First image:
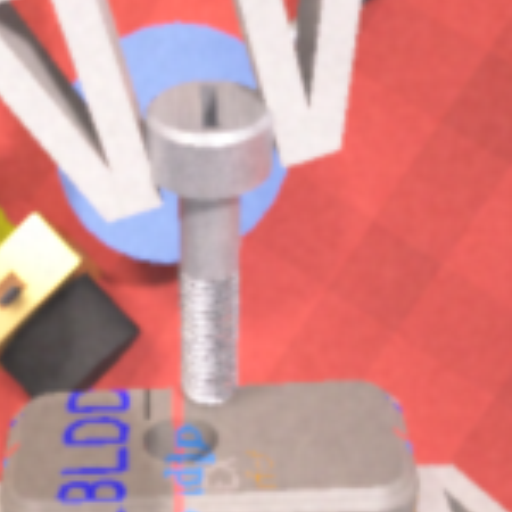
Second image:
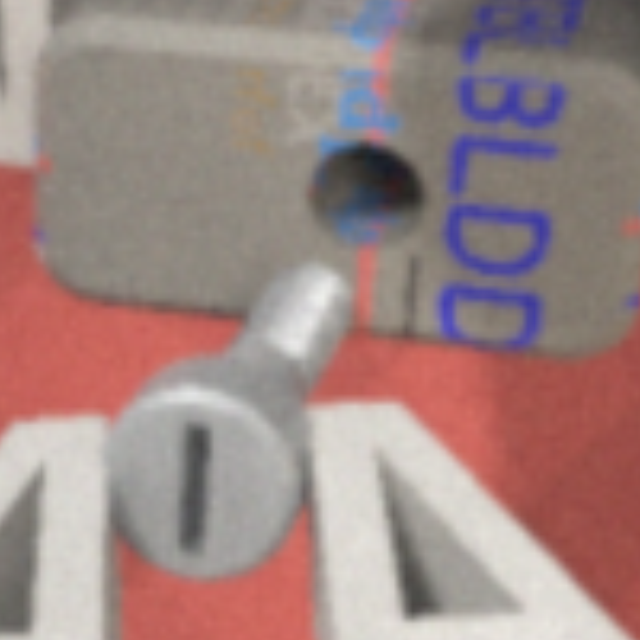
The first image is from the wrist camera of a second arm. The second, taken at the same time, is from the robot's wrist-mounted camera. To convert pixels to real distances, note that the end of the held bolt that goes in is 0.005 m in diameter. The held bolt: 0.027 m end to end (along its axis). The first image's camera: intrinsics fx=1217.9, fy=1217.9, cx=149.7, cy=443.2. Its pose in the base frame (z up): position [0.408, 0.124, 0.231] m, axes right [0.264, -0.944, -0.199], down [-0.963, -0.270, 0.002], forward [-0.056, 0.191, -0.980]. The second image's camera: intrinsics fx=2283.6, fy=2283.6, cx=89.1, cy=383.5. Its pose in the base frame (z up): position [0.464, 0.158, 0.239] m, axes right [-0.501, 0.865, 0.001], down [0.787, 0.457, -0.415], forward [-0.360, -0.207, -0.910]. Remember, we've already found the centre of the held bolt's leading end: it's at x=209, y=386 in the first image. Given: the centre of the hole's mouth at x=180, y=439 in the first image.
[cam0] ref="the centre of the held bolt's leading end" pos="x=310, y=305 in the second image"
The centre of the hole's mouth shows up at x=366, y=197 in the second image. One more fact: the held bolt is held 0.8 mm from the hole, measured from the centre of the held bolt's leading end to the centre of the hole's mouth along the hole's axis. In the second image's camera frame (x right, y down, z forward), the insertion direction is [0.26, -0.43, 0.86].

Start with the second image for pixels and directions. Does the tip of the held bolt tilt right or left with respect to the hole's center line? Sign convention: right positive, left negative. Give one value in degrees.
3
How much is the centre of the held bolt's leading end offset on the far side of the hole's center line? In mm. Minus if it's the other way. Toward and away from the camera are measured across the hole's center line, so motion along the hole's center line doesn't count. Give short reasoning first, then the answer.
The second image: tip at x=310, y=305, hole at x=366, y=197
The first image: tip at x=209, y=386, hole at x=180, y=439
Let g be the gap along the axis, d the offset away from the second image's camera, and s the offset to the right in the second image
s ≈ -0.5 mm
In the second image it looks 6.7 mm out along the axis: 0.39 g + 0.92 d = 6.7
In the first image it looks 4.5 mm out along the axis: 0.8 g + 0.57 d + 0.2 s = 4.5
Solving: g = 0.8 mm, d = 6.9 mm
Final answer: 6.9
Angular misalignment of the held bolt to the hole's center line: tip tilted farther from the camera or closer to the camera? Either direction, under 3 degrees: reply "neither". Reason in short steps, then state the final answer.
Tip at x=310, y=305
20 mm back along its center line: x=228, y=436
If it were straight, that would be at x=238, y=473
The difference has a component of 29.3 px closer to the camera
At about 18.01 px/mm, that's 29.3 / 18.01 = 1.6 mm
Its rear end leans asin(1.6 / 20) = 5° that way, so its tip points farther from the camera
Final answer: farther
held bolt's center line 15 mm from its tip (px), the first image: x=209, y=242
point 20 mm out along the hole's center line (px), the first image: x=168, y=225
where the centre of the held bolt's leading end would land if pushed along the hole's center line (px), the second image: x=313, y=299
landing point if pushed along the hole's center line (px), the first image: x=209, y=394
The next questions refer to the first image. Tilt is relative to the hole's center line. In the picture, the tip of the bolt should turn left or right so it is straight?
right
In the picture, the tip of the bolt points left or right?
left
